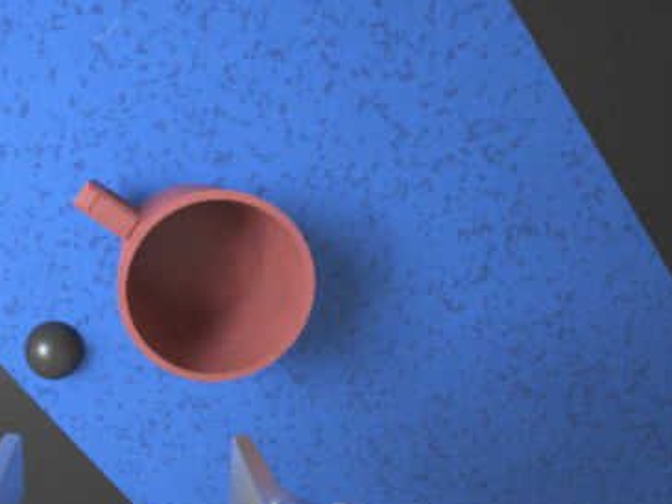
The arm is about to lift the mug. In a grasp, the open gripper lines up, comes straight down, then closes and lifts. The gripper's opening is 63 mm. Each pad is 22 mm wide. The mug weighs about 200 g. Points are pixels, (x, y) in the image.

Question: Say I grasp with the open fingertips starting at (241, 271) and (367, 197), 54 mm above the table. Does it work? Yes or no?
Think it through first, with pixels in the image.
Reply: Way in: clear.
The fingers overlap it by 23 mm from their tips.
Width at the pads: 5 mm
Once gripped, the pads press on it about 5° from head-on.
Weight: about 200 g
Center of mass: (190, 261), 42 mm horizontally from the middle of where it's gripped
The pads can hold that.
Answer: Yes
